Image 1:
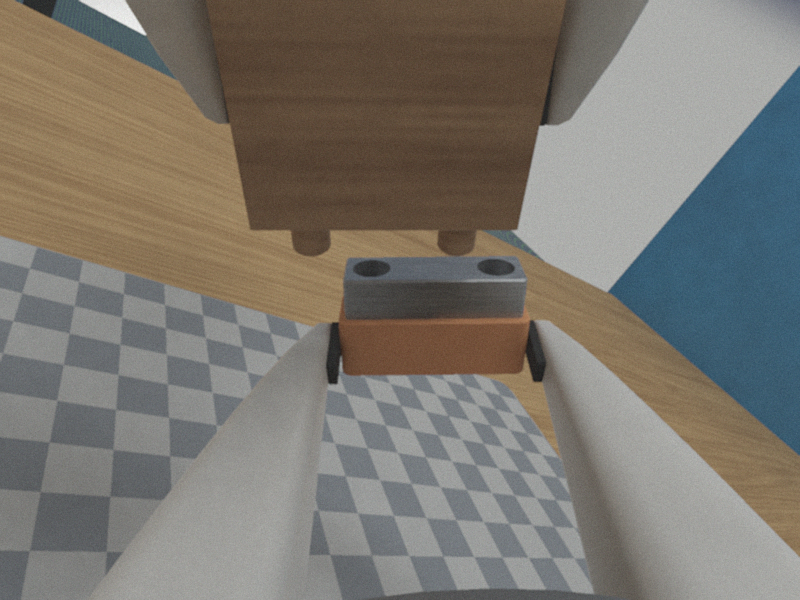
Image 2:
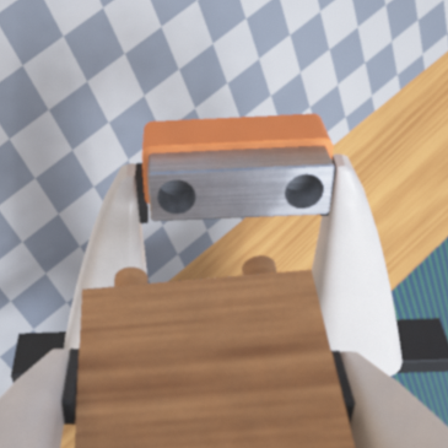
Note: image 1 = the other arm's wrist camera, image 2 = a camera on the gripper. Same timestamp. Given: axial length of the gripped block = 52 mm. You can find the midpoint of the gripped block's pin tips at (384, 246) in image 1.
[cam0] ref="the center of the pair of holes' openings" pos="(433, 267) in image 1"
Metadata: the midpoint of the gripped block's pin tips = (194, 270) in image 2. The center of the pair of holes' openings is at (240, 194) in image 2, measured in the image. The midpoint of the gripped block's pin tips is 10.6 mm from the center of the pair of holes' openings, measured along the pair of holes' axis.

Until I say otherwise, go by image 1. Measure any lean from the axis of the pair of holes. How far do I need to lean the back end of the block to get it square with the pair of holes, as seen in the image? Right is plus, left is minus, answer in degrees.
-2°
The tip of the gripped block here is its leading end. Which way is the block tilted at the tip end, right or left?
Left
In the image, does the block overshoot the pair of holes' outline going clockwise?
No.
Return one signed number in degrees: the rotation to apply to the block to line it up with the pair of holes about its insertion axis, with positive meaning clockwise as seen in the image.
2
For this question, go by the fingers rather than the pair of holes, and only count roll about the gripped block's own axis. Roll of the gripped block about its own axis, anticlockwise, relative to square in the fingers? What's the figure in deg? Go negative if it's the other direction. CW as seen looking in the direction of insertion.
5
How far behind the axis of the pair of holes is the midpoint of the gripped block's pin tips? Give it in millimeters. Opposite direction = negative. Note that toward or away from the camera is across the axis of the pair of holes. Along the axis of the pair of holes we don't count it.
-12.2
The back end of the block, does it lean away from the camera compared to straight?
No
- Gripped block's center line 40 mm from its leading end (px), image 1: (386, 17)
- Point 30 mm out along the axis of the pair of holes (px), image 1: (437, 127)
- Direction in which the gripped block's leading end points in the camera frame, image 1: [-0.03, 0.74, 0.67]
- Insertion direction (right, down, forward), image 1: [0.01, 0.86, 0.50]
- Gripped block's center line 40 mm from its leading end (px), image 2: (210, 437)
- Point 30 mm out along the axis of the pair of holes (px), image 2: (254, 275)
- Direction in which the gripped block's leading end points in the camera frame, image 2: [-0.04, -0.78, 0.62]
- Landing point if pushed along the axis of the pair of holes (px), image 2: (192, 244)
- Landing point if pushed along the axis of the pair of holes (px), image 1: (385, 295)
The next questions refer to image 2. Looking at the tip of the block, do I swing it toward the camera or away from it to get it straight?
Away
